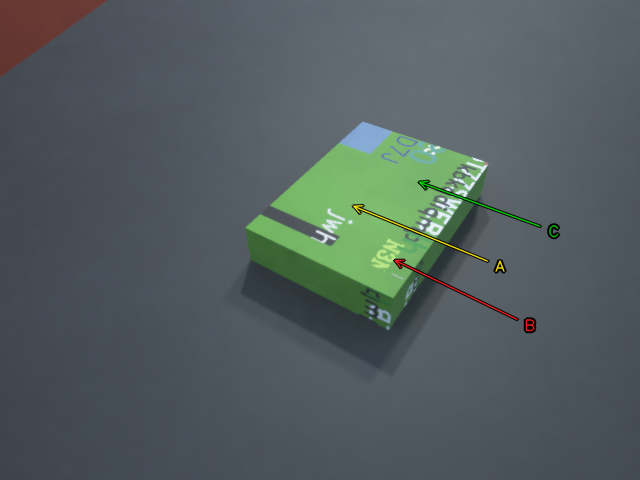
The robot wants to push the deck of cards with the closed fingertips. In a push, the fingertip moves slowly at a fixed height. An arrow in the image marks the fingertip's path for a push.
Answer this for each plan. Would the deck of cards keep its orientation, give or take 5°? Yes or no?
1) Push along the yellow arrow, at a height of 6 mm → Yes
